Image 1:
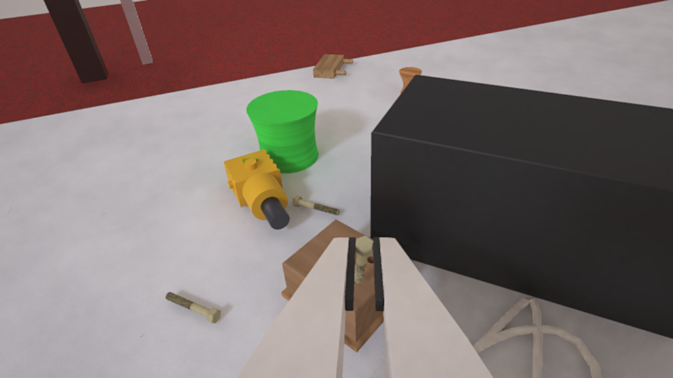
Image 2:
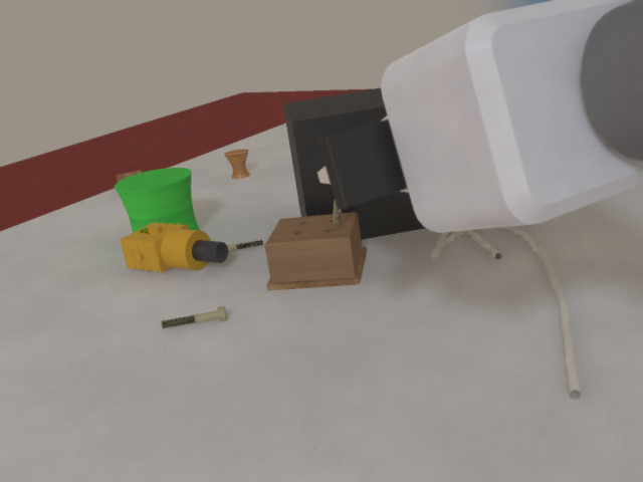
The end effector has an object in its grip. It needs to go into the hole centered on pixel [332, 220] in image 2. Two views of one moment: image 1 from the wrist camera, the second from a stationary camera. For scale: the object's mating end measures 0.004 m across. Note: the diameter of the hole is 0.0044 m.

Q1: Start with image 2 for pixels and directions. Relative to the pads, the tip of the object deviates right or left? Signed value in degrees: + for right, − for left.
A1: -6
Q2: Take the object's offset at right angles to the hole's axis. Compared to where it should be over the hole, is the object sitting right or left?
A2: right
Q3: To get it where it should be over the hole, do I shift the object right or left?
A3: left
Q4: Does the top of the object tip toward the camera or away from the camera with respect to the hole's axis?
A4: Toward
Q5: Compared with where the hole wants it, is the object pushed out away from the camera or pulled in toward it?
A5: Pulled in
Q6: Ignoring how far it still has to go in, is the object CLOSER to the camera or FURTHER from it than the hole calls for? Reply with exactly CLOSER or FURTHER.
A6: CLOSER
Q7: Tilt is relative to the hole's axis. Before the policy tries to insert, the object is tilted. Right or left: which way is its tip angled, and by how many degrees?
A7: Left, 12 degrees
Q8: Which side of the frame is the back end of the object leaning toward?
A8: Right
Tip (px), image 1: (357, 278)
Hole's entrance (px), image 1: (371, 259)
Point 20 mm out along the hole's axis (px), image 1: (372, 228)
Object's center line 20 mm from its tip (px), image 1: (362, 256)
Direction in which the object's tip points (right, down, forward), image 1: [-0.04, 0.60, 0.80]
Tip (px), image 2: (336, 221)
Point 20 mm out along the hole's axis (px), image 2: (327, 184)
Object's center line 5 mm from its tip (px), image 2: (337, 212)
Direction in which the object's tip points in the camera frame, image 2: [-0.07, 0.86, 0.51]
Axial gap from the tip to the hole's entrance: 5.0 mm
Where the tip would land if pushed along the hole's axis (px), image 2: (337, 230)
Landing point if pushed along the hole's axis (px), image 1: (358, 286)
